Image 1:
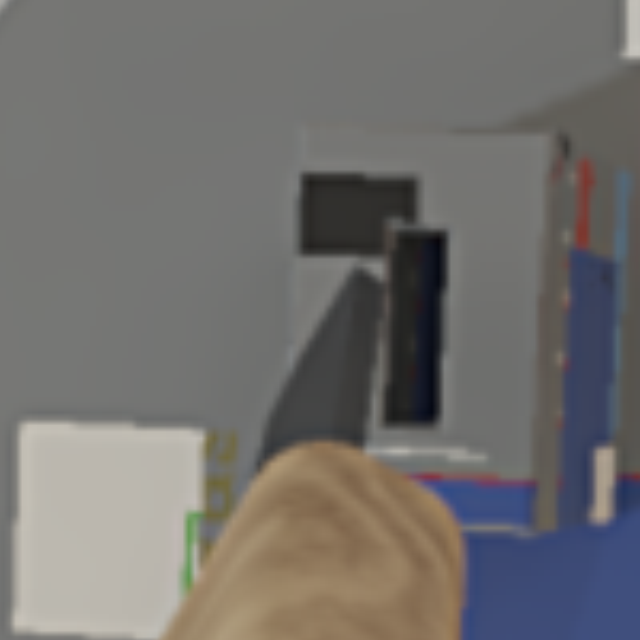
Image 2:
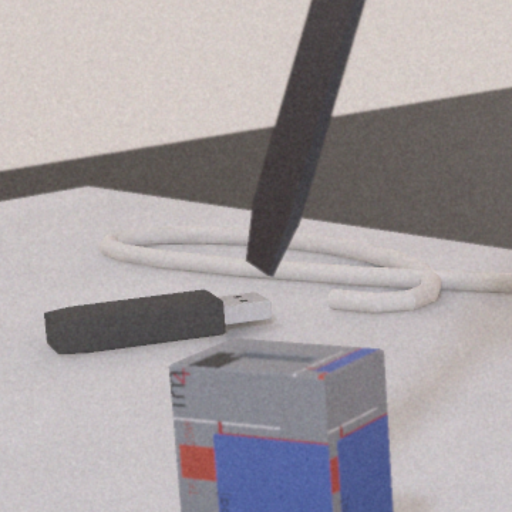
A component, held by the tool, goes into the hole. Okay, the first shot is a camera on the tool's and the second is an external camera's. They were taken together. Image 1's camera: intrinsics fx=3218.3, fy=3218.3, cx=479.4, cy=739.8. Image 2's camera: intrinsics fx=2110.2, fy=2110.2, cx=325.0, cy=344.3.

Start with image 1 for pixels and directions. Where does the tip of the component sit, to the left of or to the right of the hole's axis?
left
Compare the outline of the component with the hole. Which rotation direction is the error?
Clockwise
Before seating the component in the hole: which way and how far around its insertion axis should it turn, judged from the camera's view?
counterclockwise 30°
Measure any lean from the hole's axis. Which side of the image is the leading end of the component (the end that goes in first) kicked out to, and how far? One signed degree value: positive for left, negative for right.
9°
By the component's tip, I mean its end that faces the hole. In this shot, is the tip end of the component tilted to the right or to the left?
It's tilted to the left.
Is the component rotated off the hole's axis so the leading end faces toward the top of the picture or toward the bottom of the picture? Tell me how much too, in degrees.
up, 18 degrees
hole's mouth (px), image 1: [415, 327]
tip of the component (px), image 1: [333, 314]
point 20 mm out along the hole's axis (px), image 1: [344, 315]
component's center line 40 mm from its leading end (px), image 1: [291, 545]
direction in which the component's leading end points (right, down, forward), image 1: [0.01, -0.39, 0.92]
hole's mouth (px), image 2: [276, 356]
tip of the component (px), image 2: [259, 268]
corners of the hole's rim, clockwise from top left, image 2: [232, 356], [246, 350], [321, 355], [307, 362]
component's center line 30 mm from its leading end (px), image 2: [322, 53]
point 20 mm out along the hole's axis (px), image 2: [266, 211]
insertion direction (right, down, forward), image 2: [0.06, 0.97, 0.23]
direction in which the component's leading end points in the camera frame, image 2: [-0.28, 0.93, 0.22]
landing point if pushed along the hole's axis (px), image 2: [265, 359]
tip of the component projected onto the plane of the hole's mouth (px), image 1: [378, 321]
